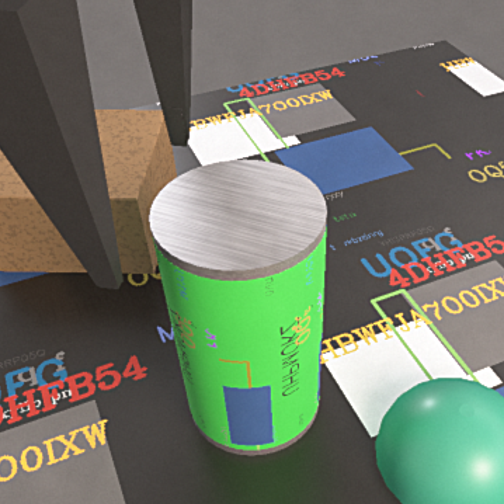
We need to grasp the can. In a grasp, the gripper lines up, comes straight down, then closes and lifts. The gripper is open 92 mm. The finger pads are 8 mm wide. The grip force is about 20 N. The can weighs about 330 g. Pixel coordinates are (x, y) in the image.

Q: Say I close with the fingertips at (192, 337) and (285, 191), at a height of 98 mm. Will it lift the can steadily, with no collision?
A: Yes.
